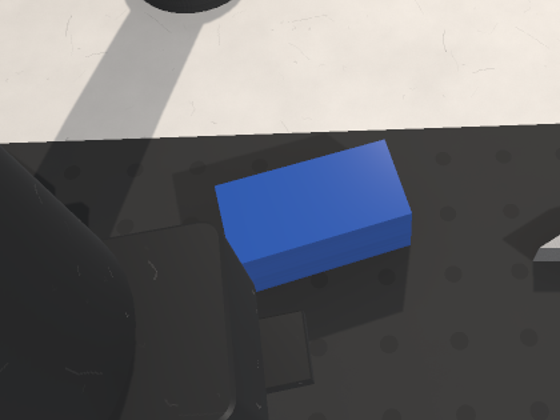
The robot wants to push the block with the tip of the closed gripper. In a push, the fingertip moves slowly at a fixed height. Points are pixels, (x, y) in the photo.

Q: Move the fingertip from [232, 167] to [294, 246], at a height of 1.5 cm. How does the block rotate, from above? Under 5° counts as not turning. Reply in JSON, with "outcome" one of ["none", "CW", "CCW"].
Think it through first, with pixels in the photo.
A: In the photo, it goes mostly down.
The center of mass is at [317, 216]. Projected to the push's height, it's at [318, 221].
The push's line passes left of the center of mass.
Pushing down, left of the center of mass, turns it counterclockwise.
Answer: {"outcome": "CCW"}
